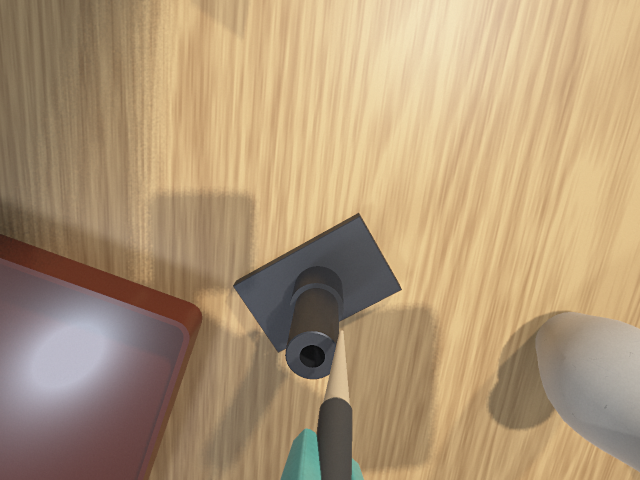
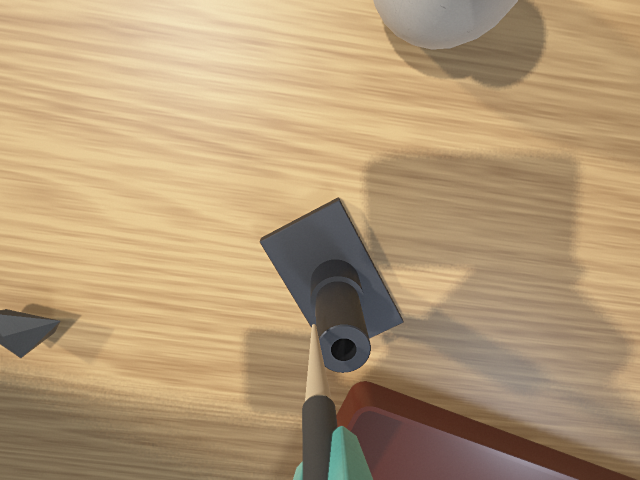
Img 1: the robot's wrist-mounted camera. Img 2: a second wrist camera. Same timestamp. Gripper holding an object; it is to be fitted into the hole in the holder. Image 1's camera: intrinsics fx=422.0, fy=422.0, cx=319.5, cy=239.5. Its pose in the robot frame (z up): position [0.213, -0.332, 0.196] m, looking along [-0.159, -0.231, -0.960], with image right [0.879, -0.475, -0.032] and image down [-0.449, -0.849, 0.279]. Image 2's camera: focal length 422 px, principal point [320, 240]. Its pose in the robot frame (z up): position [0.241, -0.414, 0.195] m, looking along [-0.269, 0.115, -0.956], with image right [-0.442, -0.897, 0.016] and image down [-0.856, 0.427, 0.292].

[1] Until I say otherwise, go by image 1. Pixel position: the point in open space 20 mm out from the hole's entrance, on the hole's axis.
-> [308, 397]
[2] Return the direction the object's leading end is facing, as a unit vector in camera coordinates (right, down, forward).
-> [0.08, -0.31, 0.95]
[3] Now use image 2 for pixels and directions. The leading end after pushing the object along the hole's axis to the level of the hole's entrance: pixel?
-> [313, 323]
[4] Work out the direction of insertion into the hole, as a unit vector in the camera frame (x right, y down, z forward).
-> [-0.02, -0.29, 0.96]
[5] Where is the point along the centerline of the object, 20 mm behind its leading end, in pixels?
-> [316, 368]
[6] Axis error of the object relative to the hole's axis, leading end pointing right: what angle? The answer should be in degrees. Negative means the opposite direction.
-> -1
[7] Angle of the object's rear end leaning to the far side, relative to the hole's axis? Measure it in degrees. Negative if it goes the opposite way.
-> 3
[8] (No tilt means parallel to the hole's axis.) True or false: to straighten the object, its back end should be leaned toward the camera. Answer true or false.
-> true
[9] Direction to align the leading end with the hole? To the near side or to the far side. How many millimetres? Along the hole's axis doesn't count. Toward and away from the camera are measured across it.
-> 9.8 mm to the far side
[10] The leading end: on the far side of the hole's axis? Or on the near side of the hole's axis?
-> Near side
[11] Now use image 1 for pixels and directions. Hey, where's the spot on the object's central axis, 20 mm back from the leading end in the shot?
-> [338, 372]
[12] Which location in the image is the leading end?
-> [341, 332]
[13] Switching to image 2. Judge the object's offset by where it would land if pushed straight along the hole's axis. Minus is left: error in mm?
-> -8.5 mm
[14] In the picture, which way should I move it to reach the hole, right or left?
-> right
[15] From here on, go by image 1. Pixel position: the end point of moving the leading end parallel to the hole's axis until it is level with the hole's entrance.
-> [341, 329]
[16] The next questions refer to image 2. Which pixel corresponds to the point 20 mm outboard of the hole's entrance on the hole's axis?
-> [349, 390]
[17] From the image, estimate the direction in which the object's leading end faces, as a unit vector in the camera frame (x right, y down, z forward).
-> [-0.04, -0.34, 0.94]
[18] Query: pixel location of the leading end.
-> [313, 326]
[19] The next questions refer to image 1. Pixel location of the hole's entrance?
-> [312, 356]
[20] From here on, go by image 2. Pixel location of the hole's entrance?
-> [343, 349]
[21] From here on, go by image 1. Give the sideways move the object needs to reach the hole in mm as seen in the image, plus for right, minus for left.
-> -8.6 mm
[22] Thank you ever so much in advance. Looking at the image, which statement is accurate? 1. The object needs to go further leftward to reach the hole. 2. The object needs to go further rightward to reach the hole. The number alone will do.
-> 1
